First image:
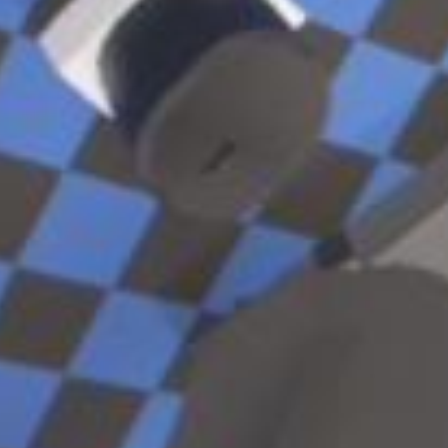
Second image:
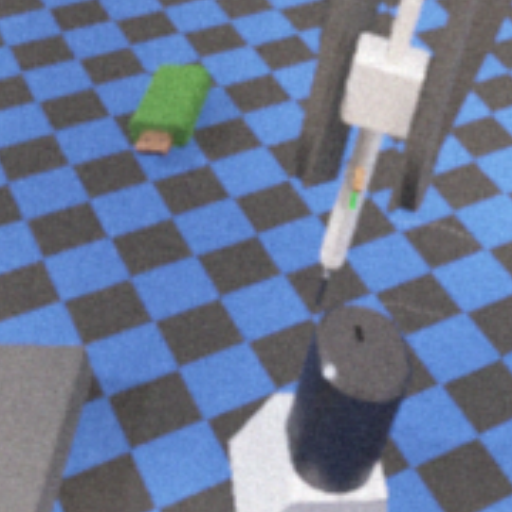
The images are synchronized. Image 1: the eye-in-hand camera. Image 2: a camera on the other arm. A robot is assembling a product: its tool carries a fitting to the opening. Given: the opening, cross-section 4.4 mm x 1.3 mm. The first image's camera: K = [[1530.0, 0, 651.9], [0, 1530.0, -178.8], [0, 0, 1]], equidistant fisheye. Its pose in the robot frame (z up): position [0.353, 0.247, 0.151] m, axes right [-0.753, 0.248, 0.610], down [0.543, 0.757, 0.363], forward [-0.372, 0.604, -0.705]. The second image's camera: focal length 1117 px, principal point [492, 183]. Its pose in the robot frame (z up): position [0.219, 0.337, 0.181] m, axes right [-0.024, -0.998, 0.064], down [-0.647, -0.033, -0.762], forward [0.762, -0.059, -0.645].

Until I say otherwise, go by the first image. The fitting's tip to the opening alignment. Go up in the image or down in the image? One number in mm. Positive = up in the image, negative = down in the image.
6
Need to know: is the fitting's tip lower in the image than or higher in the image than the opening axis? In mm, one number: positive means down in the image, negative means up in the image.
6
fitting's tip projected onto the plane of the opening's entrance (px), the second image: [305, 339]
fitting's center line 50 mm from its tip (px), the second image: [405, 21]
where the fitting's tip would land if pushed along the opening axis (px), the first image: [300, 199]
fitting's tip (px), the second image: [318, 299]
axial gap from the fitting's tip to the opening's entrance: 10 mm
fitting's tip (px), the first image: [328, 240]
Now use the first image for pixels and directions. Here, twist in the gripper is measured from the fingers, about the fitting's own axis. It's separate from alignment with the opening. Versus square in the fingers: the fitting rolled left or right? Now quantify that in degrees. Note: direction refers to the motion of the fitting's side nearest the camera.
Hard to tell from this view: probably between 35° left and 5° left. A closer look or another angle would help.
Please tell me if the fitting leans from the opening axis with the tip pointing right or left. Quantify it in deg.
right, 8°
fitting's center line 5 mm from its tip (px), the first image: [337, 266]
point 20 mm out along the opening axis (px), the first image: [273, 248]
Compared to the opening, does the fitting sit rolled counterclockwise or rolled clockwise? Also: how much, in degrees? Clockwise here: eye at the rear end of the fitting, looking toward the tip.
Hard to tell from this view: somewhere between 33° clockwise and 4° clockwise. A closer look or another angle would help.
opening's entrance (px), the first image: [219, 159]
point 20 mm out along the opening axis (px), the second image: [389, 247]
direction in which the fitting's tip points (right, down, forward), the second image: [-0.31, 0.84, 0.44]
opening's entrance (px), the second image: [359, 332]
